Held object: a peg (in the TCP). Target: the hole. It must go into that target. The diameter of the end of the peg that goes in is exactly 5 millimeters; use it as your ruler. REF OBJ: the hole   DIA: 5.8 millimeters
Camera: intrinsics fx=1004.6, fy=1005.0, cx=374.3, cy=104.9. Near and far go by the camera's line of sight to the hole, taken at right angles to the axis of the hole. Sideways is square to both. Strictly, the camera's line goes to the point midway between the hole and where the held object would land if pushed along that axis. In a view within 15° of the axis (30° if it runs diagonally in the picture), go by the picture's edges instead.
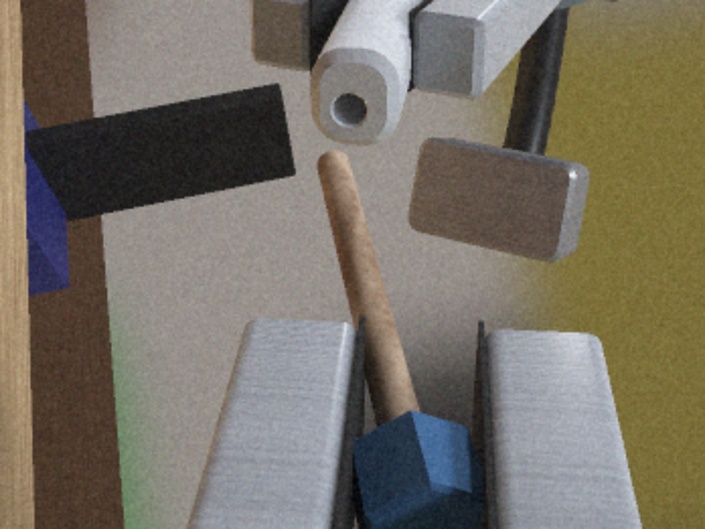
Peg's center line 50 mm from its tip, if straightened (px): (252,364)
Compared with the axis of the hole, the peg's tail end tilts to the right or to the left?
Right
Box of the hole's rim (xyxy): [332, 94, 366, 126]
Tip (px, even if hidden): (332,161)
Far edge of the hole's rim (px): (343,124)
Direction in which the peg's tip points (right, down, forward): [-0.18, -0.49, 0.85]
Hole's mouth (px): (349,110)
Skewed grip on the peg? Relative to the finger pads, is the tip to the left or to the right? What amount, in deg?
Left, 14°
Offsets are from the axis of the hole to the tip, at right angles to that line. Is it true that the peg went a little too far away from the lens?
Yes
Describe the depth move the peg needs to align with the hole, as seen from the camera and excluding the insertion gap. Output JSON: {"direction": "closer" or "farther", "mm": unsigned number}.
{"direction": "closer", "mm": 2}
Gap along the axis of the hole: 16 mm
